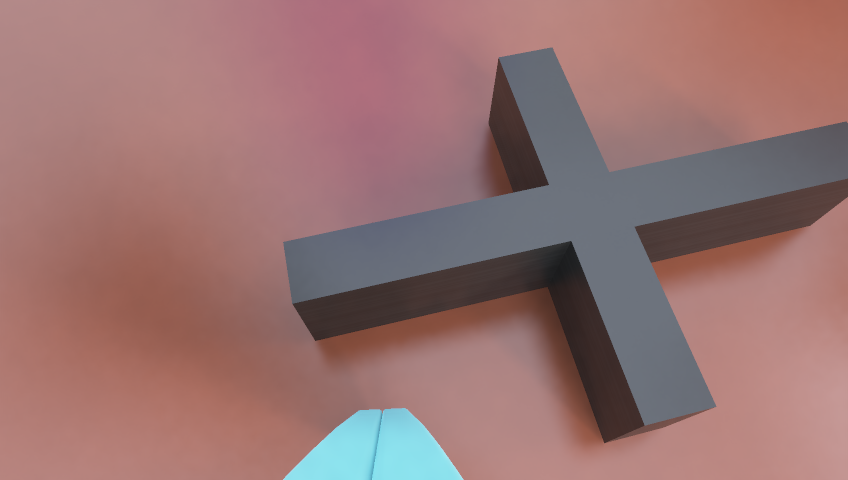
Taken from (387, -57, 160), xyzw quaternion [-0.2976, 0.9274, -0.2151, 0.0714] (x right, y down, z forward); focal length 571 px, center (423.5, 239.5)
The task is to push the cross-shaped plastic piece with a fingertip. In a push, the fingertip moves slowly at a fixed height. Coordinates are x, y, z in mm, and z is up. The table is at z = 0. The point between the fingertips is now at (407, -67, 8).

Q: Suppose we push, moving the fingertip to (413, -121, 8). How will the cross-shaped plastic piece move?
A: It slides, and turns clockwise by about 10° (seen from above).

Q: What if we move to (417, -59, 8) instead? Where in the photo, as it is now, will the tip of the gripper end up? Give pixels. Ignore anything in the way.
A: (336, 436)
